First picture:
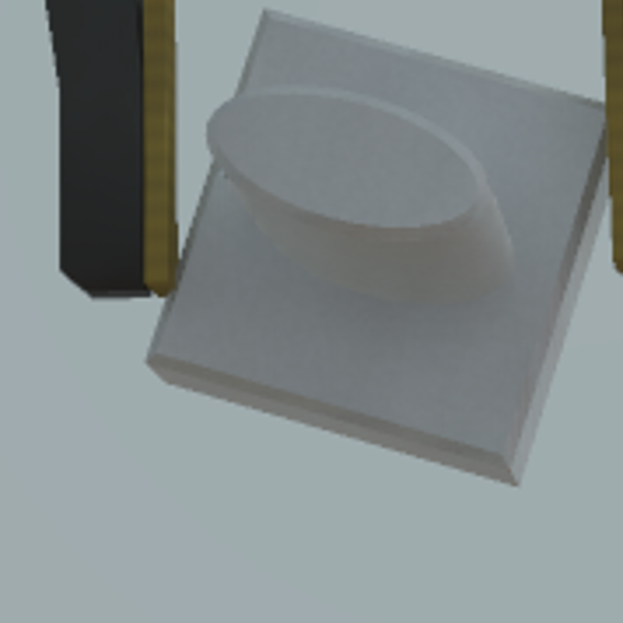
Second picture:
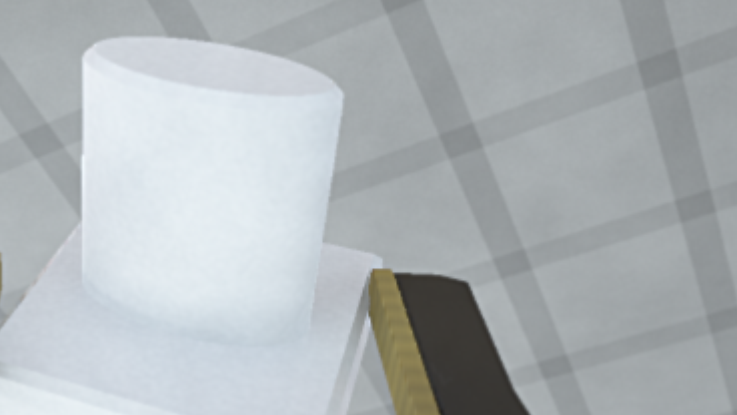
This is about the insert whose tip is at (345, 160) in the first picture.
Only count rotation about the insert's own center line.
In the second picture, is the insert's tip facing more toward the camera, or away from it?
Toward

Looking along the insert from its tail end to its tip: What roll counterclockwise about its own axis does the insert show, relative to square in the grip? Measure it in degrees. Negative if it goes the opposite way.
19

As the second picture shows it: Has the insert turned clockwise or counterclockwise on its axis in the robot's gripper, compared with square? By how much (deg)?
Clockwise, 19°

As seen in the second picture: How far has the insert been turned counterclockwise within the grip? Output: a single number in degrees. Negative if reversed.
-19
